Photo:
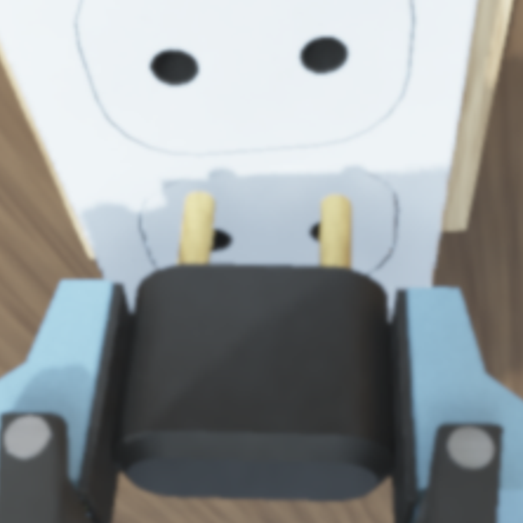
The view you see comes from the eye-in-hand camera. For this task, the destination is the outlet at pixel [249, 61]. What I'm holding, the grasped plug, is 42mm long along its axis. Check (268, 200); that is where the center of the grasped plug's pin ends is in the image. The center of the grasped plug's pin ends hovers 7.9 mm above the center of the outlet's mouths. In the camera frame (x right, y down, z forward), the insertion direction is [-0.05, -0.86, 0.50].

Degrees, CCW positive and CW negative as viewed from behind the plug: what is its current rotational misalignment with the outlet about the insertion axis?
-3°

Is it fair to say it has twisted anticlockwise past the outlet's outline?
No

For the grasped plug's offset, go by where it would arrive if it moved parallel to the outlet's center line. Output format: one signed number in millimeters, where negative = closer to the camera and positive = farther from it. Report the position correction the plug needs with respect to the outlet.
-18.1

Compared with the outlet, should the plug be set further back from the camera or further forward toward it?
Further forward

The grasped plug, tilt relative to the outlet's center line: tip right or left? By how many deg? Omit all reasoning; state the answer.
Right, 5 degrees

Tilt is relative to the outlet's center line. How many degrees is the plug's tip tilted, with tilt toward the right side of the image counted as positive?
5°

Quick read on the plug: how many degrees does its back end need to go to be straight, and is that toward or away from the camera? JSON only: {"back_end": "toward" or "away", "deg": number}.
{"back_end": "away", "deg": 4}

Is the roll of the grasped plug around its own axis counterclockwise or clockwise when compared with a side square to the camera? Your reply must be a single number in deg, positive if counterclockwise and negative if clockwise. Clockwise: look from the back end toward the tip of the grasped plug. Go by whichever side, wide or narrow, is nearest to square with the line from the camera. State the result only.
4

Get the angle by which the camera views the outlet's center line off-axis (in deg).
42 degrees

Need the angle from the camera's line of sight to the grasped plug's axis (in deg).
47 degrees

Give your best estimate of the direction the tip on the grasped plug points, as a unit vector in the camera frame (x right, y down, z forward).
[0.03, -0.83, 0.56]

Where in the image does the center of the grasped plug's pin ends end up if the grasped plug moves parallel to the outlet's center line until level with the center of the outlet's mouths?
(265, 158)
